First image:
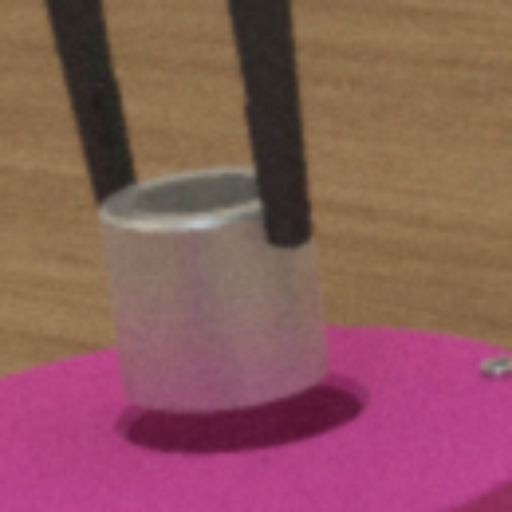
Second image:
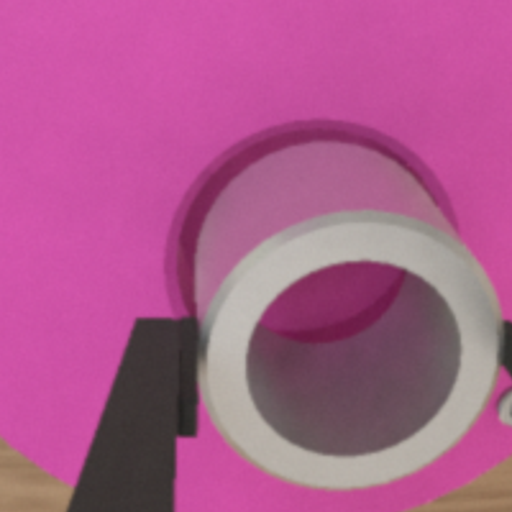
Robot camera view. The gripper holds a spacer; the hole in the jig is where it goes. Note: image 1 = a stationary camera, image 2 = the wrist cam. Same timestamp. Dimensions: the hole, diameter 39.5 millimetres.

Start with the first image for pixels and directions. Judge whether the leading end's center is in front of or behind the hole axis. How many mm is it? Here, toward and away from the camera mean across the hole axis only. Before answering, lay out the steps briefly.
The first image: leading end at (226, 377), hole at (242, 410)
The second image: leading end at (321, 264), hole at (314, 266)
Let g be the gap along the axis, d the offset away from the first image's camera, and s the offset to the right in the first image
s ≈ -2.1 mm
In the first image it looks 5.7 mm out along the axis: 0.95 g + 0.31 d = 5.7
In the second image it looks 0.0 mm out along the axis: 0.37 g + 0.82 d + 0.45 s = 0.0
Solving: g = 6.6 mm, d = -1.8 mm
Answer: in front, 1.8 mm
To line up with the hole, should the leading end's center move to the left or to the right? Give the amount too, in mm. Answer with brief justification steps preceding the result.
Leading end at (226, 377), hole at (242, 410)
Gap along the axis ≈ 6.6 mm
Pushed straight in, it lands at (230, 415)
Its miss has a component of 12.5 px to the left
Scale that way ≈ 6.03 px/mm
Offset = 12.5 / 6.03 = 2.1 mm
Answer: right, 2.1 mm
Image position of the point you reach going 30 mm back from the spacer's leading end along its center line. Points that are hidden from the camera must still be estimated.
(203, 201)
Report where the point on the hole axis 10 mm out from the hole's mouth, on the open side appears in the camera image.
(235, 353)
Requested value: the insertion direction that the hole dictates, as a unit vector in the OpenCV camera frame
[0.11, 0.92, 0.37]
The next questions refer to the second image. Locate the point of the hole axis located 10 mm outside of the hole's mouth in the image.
(323, 292)
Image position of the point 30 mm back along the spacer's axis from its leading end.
(353, 358)
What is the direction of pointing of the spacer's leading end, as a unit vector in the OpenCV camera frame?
[0.03, -0.18, 0.98]
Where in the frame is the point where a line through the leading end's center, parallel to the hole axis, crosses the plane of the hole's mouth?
(316, 248)
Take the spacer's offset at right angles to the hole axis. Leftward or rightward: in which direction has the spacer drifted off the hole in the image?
Rightward
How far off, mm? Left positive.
-1.0 mm
